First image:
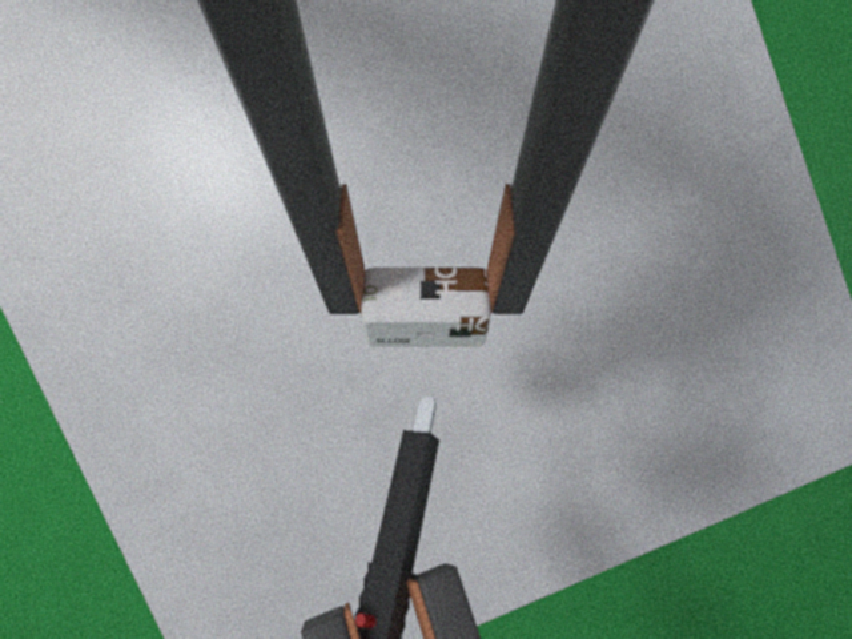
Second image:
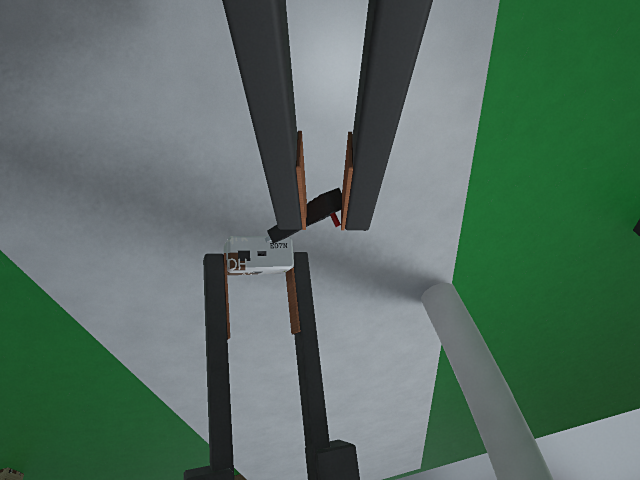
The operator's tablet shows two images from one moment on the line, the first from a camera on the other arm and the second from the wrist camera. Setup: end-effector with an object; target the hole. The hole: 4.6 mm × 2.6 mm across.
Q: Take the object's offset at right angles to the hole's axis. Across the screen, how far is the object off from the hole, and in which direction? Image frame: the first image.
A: 0.8 mm to the right
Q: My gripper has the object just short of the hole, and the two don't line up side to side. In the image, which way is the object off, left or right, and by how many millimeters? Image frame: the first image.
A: Right, 0.8 mm
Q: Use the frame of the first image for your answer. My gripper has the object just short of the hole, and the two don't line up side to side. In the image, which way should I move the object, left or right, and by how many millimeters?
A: Left, 0.8 mm
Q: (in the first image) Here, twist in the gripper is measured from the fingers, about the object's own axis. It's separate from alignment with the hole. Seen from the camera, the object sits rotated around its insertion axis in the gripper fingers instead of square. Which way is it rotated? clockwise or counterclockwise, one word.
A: counterclockwise
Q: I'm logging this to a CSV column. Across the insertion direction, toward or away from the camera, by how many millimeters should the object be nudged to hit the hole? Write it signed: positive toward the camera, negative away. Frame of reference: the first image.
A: 2.9
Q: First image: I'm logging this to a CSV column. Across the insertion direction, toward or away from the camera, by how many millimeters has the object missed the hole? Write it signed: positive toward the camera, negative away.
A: -2.9
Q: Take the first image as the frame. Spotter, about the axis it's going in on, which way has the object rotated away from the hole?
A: Counterclockwise
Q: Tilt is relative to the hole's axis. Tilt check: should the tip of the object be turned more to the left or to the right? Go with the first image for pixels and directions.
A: left
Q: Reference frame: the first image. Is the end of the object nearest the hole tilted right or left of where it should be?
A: right
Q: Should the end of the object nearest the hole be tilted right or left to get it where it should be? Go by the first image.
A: left
